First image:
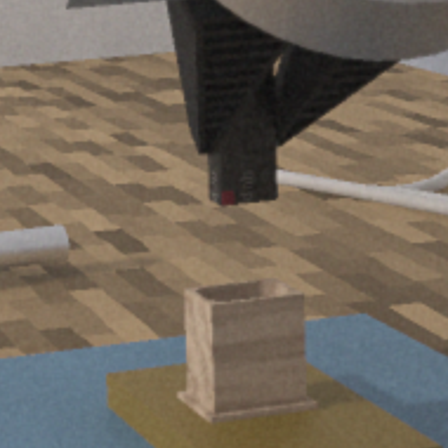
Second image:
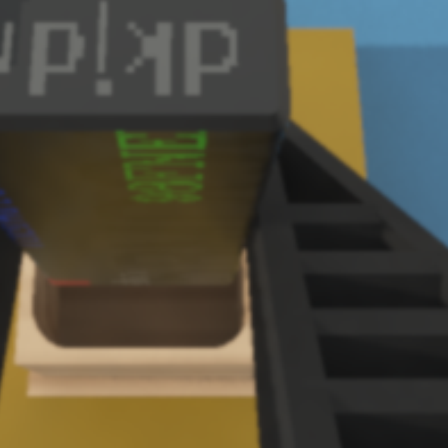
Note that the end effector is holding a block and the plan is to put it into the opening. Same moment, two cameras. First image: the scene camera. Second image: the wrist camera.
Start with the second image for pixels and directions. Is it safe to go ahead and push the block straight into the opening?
Yes. It's lined up and straight, so push it straight in.

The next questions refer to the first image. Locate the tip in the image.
(243,200)

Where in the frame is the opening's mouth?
(243,291)

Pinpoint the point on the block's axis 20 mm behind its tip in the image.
(241,124)

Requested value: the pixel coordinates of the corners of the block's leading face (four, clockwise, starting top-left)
(211,201), (265,195), (276,200), (221,206)

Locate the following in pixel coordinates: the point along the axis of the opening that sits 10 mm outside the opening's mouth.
(242,253)

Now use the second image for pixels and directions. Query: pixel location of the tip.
(142,237)

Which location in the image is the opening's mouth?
(141,272)

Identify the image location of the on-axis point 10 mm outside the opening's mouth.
(138,259)

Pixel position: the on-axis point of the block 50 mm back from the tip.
(110,81)

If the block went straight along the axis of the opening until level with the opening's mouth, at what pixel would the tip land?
(149,272)

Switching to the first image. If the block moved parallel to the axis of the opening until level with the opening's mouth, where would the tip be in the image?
(246,290)
